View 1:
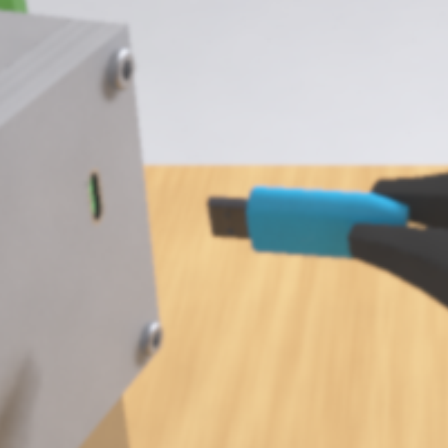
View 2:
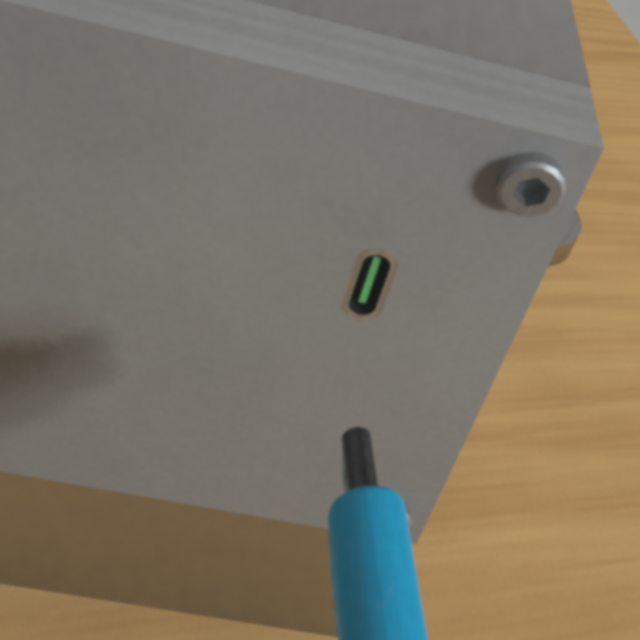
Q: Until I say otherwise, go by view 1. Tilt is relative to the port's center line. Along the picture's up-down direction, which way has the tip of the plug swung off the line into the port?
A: Downward

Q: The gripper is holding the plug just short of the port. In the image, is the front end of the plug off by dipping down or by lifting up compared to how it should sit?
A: down

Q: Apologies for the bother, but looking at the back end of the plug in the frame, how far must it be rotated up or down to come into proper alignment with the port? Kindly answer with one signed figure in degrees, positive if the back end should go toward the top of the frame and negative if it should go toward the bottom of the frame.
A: -6°

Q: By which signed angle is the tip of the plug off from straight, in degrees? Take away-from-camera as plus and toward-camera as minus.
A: -9°

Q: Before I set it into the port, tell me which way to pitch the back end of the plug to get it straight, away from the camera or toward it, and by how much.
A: Toward the camera by 9°
